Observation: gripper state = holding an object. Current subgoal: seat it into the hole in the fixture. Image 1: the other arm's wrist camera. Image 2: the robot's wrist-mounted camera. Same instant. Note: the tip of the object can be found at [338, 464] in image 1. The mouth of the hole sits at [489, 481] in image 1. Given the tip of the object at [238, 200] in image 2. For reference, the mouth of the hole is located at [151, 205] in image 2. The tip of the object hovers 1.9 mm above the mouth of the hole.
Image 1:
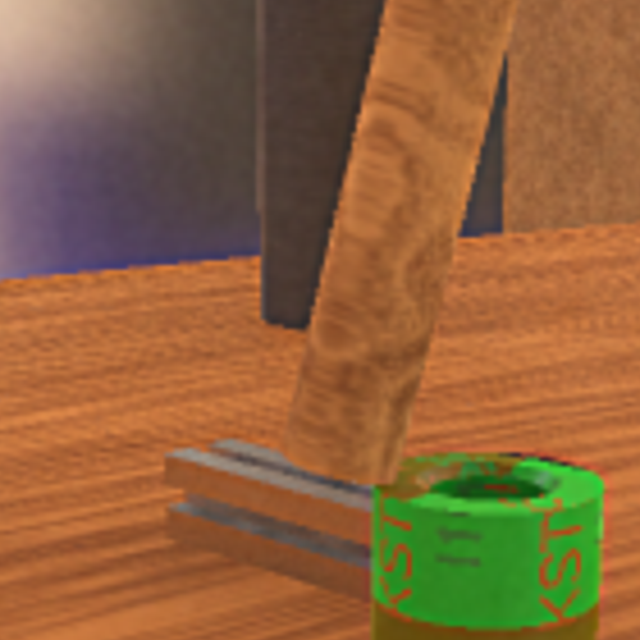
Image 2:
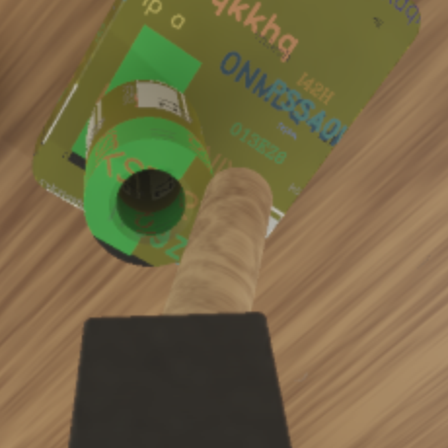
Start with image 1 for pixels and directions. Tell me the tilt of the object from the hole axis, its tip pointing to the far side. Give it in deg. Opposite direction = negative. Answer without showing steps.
0
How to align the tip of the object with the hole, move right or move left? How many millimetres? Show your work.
Tip at [338, 464], hole at [489, 481]
Gap along the axis ≈ 1.9 mm
Pushed straight in, it lands at [338, 478]
Its miss has a component of 150.6 px left
Scale that way ≈ 7.59 px/mm
Offset = 150.6 / 7.59 = 19.8 mm
Answer: Right, 19.8 mm
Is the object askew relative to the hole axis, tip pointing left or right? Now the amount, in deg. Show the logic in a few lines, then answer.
Tip at [338, 464]
50 mm back along its center line: [431, 85]
If it were straight, that would be at [339, 71]
The difference has a component of 92.4 px right
At about 8.16 px/mm, that's 92.4 / 8.16 = 11.3 mm
Its tail end leans asin(11.3 / 50) = 13° that way, so its tip points left
Answer: Left, 13 deg
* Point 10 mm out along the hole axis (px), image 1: [491, 407]
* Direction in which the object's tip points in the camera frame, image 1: [-0.27, 0.93, 0.27]
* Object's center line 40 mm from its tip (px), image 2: [215, 283]
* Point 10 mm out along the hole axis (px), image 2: [153, 223]
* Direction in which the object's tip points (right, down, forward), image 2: [0.16, -0.60, 0.79]
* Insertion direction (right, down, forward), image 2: [-0.07, -0.58, 0.81]
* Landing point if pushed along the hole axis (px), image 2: [237, 196]
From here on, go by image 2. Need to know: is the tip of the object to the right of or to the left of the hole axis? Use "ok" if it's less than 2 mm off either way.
Right
